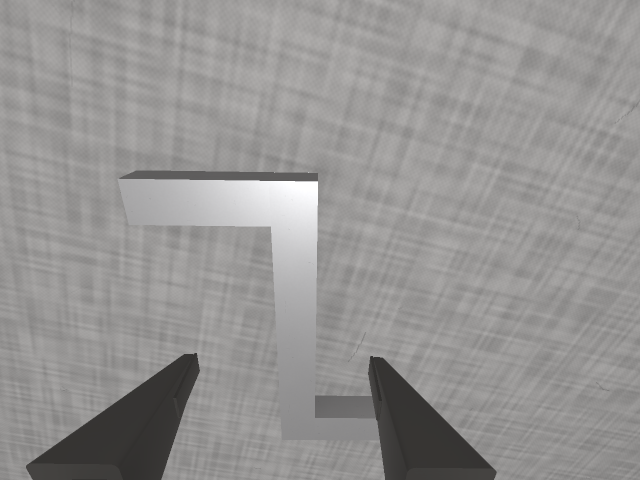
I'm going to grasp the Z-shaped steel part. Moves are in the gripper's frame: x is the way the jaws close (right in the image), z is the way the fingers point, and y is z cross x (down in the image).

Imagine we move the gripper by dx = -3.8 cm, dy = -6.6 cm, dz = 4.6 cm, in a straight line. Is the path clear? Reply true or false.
false
